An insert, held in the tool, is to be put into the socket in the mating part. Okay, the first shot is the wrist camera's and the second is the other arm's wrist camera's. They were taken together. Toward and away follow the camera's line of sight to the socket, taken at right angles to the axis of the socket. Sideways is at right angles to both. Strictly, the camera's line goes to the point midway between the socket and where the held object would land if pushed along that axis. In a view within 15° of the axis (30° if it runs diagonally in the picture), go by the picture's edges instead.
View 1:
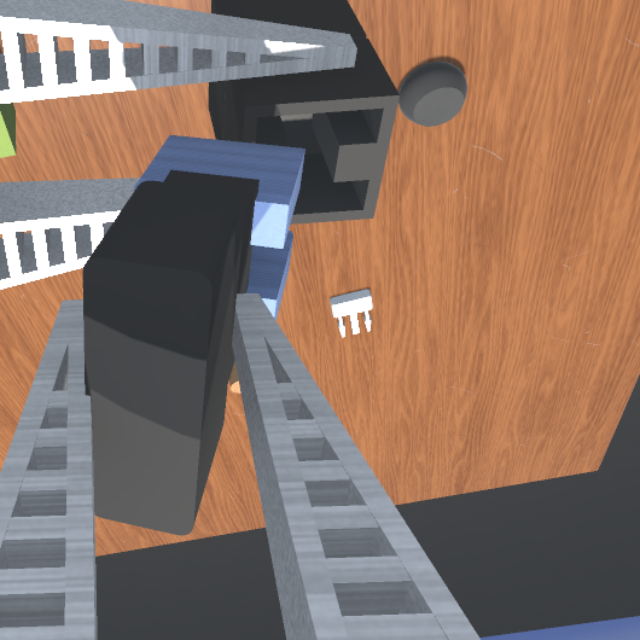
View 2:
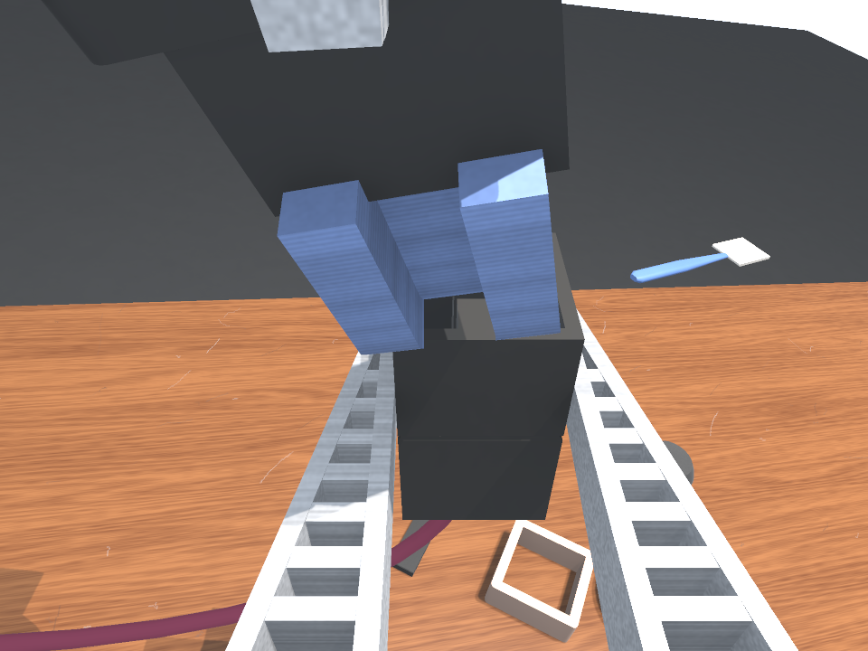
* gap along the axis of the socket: 16.7 mm
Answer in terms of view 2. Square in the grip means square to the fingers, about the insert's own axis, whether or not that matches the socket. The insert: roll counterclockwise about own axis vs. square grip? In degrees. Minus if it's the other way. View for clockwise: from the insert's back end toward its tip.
-1
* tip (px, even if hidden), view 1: (231, 201)
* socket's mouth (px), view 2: (482, 280)
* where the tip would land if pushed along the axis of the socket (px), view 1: (219, 150)
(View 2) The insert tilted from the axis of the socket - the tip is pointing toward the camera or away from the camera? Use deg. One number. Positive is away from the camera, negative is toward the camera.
20
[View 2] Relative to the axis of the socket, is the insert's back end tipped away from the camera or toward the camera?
toward
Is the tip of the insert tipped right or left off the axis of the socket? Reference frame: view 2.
right
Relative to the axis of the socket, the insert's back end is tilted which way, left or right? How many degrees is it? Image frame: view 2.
left, 11°
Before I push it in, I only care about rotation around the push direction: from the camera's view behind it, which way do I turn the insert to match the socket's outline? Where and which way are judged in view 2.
Counterclockwise
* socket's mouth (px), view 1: (313, 165)
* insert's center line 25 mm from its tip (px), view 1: (204, 265)
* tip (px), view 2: (456, 266)
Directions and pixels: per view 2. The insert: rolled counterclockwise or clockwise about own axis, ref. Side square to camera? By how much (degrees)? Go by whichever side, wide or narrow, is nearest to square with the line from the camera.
clockwise, 13°
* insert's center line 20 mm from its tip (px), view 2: (419, 153)
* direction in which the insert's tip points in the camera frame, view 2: [0.23, 0.48, 0.85]
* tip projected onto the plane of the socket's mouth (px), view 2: (453, 360)
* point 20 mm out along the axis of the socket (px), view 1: (336, 228)
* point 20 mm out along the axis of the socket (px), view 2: (489, 171)
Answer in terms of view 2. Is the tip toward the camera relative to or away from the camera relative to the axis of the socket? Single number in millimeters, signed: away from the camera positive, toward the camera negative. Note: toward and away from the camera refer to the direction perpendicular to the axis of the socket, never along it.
-19.1
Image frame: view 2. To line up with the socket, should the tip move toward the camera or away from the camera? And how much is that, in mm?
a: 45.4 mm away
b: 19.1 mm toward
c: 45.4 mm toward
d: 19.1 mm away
d
